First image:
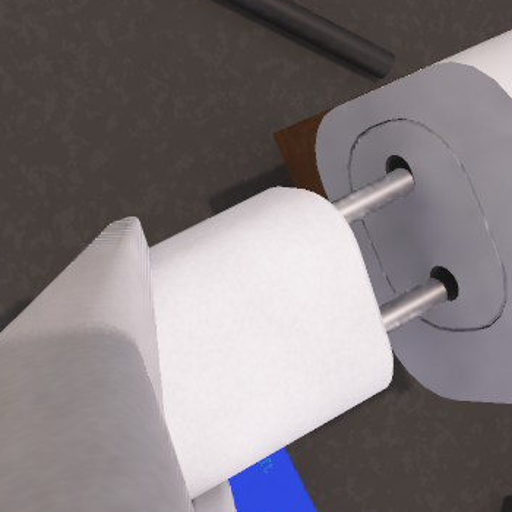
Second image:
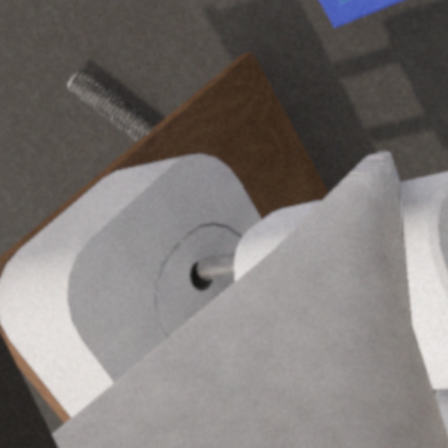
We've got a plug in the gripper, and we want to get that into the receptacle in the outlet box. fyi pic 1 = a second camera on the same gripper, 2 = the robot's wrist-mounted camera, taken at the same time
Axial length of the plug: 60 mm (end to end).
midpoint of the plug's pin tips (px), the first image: (423, 235)
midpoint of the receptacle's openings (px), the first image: (421, 228)
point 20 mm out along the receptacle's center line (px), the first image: (322, 279)
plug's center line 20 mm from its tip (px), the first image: (320, 290)
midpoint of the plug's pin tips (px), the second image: (223, 310)
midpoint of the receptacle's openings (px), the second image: (225, 312)
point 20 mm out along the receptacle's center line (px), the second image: (297, 309)
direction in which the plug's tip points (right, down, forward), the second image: [-0.79, 0.16, 0.59]
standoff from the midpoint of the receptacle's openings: 1 mm
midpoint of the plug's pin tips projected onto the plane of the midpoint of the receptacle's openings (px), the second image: (220, 311)
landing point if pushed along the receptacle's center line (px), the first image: (427, 233)
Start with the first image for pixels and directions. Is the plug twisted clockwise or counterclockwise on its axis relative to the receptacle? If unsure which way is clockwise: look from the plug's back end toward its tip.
clockwise
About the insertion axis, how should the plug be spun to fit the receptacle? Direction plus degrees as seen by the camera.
CCW 12°
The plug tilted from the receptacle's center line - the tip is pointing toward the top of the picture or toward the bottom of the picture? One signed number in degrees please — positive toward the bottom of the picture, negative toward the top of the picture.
-1
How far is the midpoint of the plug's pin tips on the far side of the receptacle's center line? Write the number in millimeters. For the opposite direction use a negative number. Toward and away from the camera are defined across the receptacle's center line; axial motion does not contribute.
-1
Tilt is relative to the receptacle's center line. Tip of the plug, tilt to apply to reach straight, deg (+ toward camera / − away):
-4°
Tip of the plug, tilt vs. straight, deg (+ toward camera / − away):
4°
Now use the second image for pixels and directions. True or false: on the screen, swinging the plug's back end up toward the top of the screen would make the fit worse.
True
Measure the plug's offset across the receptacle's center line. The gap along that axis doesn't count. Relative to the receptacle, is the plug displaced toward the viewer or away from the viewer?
Toward the viewer
